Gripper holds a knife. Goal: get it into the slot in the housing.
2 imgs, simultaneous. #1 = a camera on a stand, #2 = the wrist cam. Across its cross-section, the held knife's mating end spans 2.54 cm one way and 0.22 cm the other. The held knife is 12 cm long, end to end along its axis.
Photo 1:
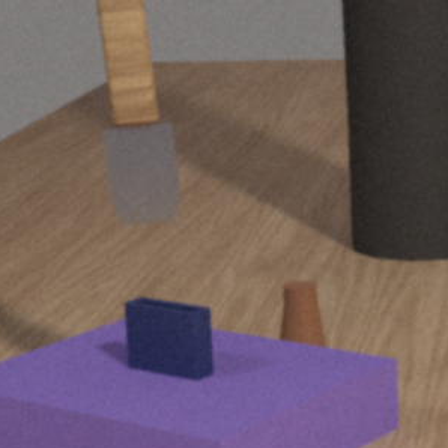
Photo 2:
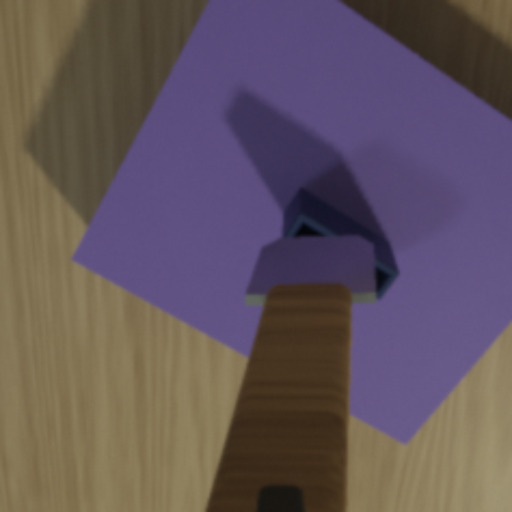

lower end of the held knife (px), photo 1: (149, 222)
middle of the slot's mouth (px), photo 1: (166, 304)
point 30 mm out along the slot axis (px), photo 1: (162, 224)
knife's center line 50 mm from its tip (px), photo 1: (131, 87)
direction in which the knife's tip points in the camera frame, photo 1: [0.10, 0.95, 0.28]
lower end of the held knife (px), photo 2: (319, 238)
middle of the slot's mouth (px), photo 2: (341, 257)
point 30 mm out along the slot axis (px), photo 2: (346, 300)
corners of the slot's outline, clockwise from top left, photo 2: (302, 222), (389, 275), (377, 291), (291, 239)
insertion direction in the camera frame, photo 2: [0.02, -0.45, 0.89]
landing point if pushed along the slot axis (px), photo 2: (317, 205)
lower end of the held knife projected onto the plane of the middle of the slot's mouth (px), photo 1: (153, 294)

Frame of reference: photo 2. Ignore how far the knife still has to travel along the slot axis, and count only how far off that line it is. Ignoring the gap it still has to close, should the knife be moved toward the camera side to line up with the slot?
No

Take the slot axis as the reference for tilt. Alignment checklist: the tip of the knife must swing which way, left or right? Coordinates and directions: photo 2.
left

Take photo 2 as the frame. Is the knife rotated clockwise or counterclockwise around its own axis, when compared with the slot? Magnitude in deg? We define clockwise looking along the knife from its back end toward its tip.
counterclockwise, 35°

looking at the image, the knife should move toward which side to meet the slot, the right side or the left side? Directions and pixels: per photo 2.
the right side

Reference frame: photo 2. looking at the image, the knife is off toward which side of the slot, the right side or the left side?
the left side
